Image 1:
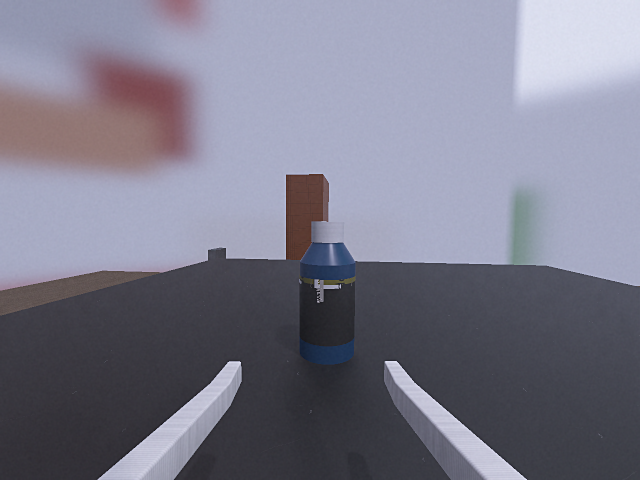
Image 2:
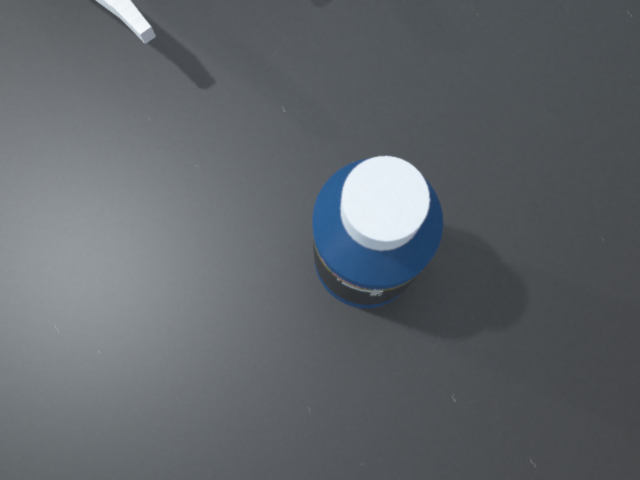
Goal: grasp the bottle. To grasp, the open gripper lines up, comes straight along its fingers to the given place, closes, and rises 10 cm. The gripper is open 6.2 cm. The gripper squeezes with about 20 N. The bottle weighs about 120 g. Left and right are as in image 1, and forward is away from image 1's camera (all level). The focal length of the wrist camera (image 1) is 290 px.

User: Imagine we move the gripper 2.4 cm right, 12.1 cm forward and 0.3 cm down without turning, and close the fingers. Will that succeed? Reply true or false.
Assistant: false
